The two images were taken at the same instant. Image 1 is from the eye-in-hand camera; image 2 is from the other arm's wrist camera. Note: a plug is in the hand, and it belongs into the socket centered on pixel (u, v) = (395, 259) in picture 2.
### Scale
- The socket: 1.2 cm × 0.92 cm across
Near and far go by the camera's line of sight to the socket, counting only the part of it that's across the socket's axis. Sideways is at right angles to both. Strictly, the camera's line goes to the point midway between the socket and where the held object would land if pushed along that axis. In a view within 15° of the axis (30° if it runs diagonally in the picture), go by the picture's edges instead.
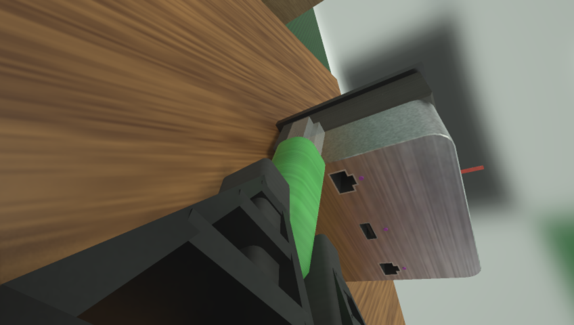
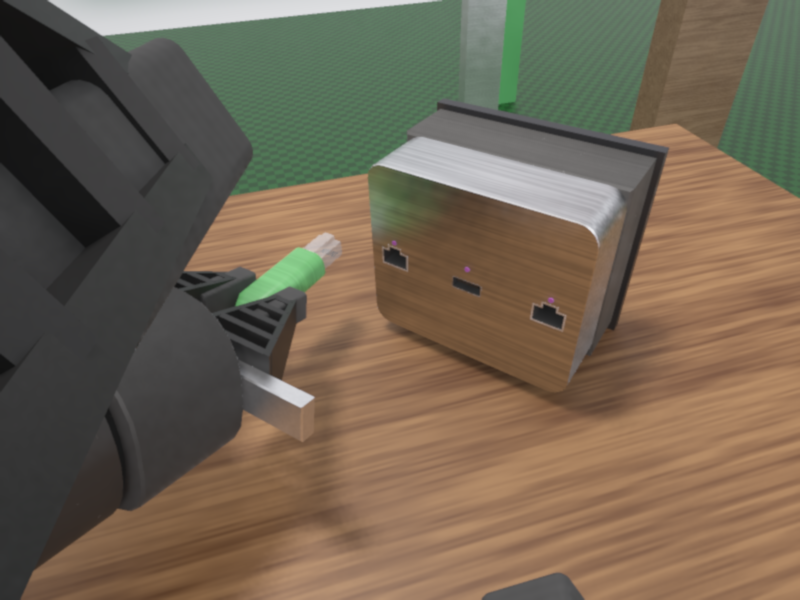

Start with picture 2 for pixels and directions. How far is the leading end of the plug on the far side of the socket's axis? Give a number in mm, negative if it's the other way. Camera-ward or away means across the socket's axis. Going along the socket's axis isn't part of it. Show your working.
Picture 2: tip at (331, 243), socket at (395, 259)
Picture 1: tip at (308, 132), socket at (342, 182)
Let g be the gap along the axis, d the offset away from picture 2's camera, and s the offset downward in picture 2
s ≈ -22.8 mm
In picture 2 it looks 17.0 mm out along the axis: 0.76 g + 0.65 d + 0.04 s = 17.0
In picture 1 it looks -13.4 mm across the axis (right is positive): -0.95 d - 0.3 s = -13.4
Solving: g = 5.3 mm, d = 21.3 mm
So: +21.3

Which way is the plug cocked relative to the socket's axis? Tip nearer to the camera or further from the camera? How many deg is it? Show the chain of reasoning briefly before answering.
Tip at (331, 243)
30 mm back along its center line: (288, 280)
If it were straight, that would be at (285, 278)
The difference has a component of 0.7 px nearer to the camera
At about 1.26 px/mm, that's 0.7 / 1.26 = 0.6 mm
Its rear end leans asin(0.6 / 30) = 1° that way, so its tip points further from the camera
So: 1° further

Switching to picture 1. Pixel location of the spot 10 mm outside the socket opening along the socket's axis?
(340, 198)

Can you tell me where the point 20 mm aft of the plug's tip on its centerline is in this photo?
(298, 167)

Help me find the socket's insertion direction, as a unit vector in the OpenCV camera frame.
[0.23, -0.61, 0.76]

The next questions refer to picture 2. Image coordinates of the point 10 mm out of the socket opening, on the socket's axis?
(381, 271)

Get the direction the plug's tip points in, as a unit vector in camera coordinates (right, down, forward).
[0.53, -0.57, 0.63]

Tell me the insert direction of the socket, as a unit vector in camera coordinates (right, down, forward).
[0.56, -0.55, 0.62]

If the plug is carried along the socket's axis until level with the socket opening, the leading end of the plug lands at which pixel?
(338, 238)

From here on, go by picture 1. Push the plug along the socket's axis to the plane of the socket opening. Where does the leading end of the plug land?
(310, 125)

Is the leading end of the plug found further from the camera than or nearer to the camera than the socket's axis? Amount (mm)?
26.5 mm nearer

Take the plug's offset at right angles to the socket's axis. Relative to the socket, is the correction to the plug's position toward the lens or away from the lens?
Away from the lens
